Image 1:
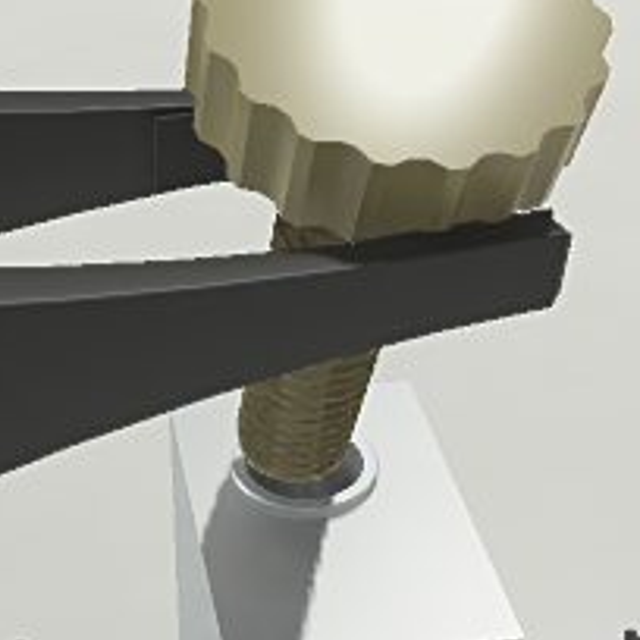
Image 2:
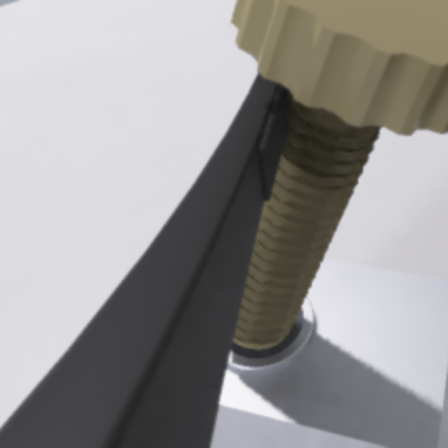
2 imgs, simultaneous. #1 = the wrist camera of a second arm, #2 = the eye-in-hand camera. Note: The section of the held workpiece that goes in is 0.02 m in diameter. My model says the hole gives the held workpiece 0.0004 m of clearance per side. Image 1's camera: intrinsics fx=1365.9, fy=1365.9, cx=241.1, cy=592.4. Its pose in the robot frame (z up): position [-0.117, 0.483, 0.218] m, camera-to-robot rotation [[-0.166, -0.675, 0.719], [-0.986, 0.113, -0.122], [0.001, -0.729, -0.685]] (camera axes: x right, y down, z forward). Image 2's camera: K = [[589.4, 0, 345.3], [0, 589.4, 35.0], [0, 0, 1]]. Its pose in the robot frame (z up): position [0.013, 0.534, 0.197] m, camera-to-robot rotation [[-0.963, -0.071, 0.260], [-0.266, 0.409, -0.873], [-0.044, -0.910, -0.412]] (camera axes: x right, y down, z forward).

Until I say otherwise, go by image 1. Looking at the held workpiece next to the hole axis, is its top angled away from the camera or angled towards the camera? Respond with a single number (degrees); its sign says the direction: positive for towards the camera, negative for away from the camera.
20
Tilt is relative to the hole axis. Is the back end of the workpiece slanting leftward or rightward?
It slants rightward.
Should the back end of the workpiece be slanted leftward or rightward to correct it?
It should be slanted leftward.
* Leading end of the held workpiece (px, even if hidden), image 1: [291, 436]
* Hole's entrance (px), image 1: [304, 461]
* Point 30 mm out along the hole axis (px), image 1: [310, 310]
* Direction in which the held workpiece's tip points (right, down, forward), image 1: [-0.11, 0.44, 0.89]
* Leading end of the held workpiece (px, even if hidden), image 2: [254, 312]
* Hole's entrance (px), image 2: [262, 320]
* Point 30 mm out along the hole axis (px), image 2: [248, 226]
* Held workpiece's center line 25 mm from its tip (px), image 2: [282, 241]
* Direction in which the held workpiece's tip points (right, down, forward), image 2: [-0.32, 0.84, 0.43]
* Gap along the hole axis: 5.3 mm
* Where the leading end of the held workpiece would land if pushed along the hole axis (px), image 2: [256, 328]
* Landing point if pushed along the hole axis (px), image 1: [290, 461]
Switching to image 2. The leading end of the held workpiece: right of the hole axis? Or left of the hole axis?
Left
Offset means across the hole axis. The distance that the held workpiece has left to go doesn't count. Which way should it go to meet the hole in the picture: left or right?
Right
